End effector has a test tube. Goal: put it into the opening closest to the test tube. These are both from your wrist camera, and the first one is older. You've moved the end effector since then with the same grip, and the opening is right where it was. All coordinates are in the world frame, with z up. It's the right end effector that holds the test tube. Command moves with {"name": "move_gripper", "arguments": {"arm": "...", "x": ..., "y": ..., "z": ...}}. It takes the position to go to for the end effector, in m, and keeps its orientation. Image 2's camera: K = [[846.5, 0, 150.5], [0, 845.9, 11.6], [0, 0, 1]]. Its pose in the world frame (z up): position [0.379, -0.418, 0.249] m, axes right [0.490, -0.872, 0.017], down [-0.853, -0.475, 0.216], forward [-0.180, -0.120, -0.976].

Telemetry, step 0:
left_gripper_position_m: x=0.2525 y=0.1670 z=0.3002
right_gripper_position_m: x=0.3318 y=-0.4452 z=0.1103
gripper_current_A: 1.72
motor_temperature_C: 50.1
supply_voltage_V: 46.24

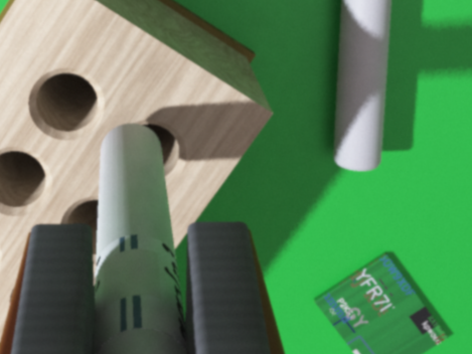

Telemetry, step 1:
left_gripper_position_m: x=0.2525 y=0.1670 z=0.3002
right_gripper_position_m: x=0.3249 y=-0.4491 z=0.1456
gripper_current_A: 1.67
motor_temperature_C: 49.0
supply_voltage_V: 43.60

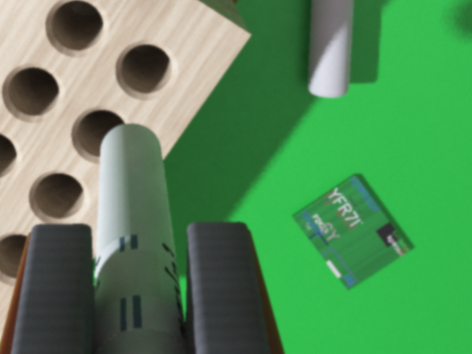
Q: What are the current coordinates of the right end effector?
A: x=0.3249 y=-0.4491 z=0.1456
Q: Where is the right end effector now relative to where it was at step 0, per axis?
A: x=-0.0069 y=-0.0039 z=0.0353
